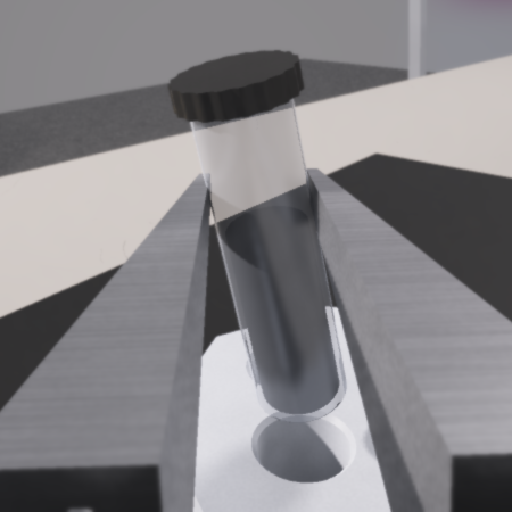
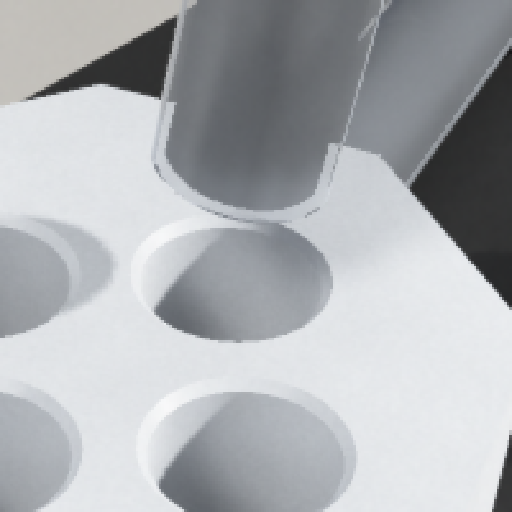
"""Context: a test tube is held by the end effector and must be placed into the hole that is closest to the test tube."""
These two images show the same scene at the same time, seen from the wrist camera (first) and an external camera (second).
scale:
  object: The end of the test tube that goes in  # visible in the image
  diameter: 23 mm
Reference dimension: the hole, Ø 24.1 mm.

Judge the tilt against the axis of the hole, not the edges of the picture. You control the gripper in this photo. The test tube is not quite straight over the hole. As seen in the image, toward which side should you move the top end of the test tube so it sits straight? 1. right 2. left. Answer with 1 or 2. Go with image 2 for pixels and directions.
2
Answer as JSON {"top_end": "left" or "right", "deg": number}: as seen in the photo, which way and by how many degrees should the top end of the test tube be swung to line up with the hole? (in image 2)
{"top_end": "left", "deg": 8.4}
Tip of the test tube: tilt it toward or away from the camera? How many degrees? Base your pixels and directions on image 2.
Away, 6.4°
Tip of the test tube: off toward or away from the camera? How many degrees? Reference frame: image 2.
Toward, 6.4°
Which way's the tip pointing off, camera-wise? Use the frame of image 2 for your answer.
Toward the camera.
